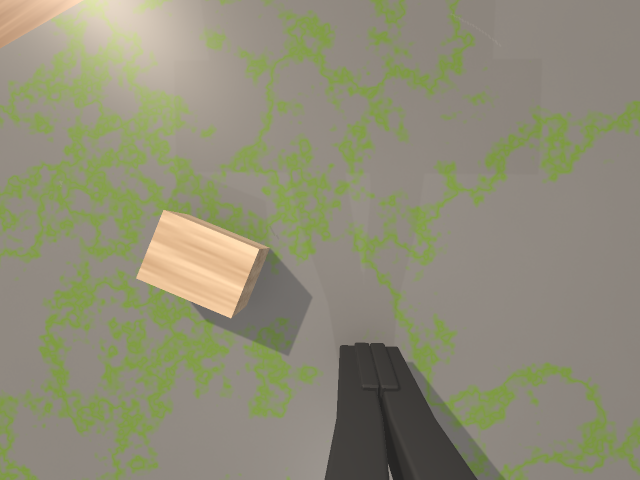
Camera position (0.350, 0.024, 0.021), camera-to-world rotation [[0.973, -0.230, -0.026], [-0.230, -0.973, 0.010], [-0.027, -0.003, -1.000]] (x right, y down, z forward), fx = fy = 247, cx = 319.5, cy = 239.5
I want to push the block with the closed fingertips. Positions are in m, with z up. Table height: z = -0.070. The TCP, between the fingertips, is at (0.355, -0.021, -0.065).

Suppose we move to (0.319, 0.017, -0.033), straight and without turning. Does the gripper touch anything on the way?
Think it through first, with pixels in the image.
Path of the gripper's tip: (368, 362) to (194, 304)
Height above the table: 0.005 m to 0.037 m
Nothing is in the way.
Answer: No.

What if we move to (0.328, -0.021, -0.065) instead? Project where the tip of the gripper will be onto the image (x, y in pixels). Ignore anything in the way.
(294, 379)

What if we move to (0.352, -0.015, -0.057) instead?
(358, 361)

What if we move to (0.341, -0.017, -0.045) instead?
(327, 398)
